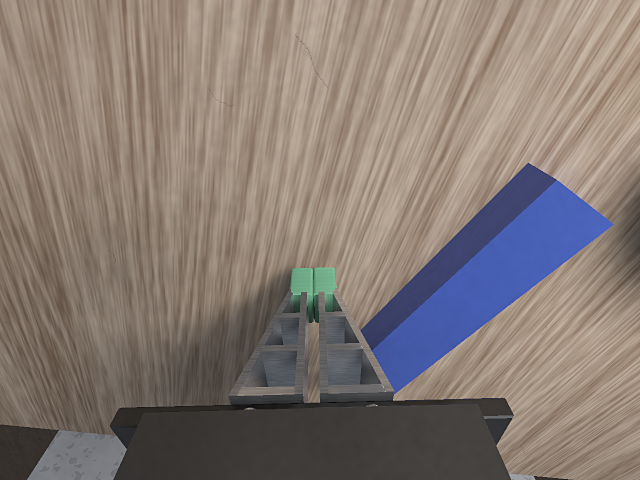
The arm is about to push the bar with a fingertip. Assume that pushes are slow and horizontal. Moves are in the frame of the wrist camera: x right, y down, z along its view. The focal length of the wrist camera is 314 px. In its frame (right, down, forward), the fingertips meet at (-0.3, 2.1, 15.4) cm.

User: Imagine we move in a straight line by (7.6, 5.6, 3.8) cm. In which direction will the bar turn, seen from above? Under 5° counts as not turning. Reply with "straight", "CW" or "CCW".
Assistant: CCW

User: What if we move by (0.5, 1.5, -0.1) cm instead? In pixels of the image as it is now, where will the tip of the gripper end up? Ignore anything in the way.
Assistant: (324, 313)
